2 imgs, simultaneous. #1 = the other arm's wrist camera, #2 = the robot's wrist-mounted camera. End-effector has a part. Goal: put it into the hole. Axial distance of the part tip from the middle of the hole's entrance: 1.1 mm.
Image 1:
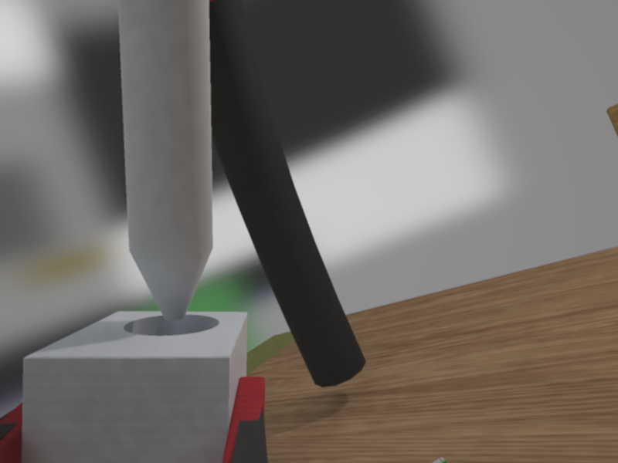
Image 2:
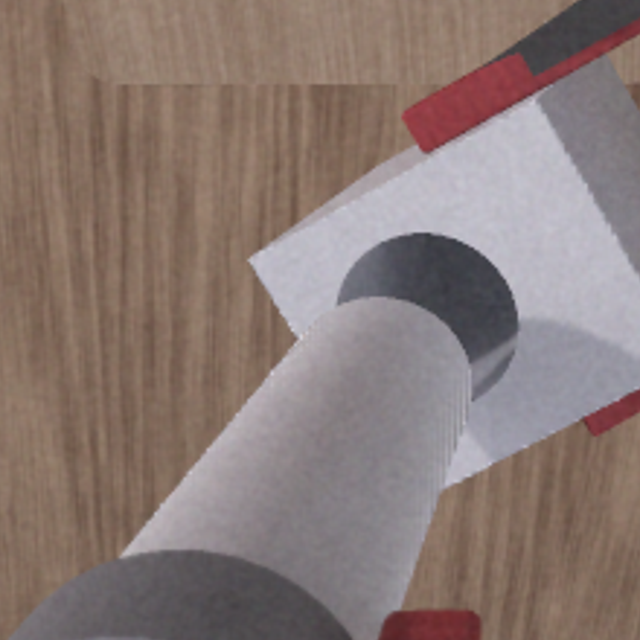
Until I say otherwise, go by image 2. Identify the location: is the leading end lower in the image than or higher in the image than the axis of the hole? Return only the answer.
lower
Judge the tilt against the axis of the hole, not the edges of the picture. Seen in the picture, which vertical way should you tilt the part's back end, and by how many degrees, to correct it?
Down, 2°
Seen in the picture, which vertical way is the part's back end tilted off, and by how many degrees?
Up, 2°
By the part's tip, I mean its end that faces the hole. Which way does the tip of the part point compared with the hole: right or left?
Left
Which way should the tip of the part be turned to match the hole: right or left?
Right
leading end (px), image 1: [174, 317]
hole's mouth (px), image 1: [173, 323]
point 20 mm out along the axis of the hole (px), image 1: [174, 248]
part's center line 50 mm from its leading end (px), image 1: [168, 129]
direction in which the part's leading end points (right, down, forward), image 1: [-0.01, 0.99, 0.12]
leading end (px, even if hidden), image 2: [406, 339]
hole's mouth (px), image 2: [426, 322]
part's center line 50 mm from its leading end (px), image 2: [322, 489]
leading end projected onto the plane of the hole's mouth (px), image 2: [408, 337]
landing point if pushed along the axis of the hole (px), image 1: [174, 321]
